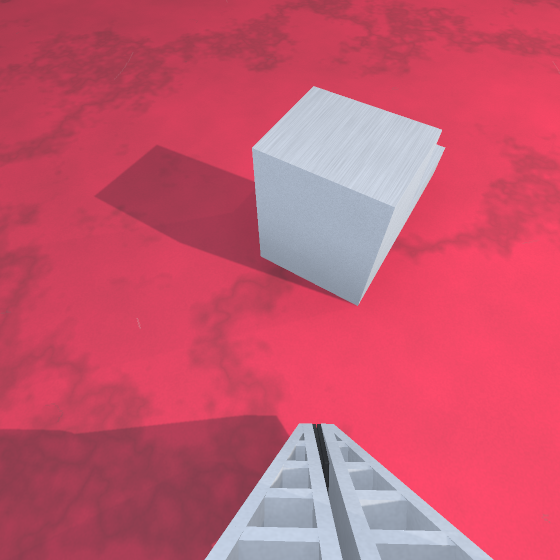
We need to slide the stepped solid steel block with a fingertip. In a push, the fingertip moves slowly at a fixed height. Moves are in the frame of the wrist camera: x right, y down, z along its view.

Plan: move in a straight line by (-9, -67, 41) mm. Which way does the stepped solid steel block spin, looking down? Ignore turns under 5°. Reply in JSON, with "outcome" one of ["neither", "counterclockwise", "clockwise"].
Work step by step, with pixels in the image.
The push goes from (315, 449) to (285, 240).
In the image, it goes mostly up.
The center of mass is at (349, 194). Projected to the push's height, it's at (344, 216).
The push's line passes left of the center of mass.
Pushing up, left of the center of mass, turns it clockwise.
Answer: {"outcome": "clockwise"}

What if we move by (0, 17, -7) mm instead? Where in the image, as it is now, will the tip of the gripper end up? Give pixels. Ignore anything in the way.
(318, 523)

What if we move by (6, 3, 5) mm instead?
(332, 450)
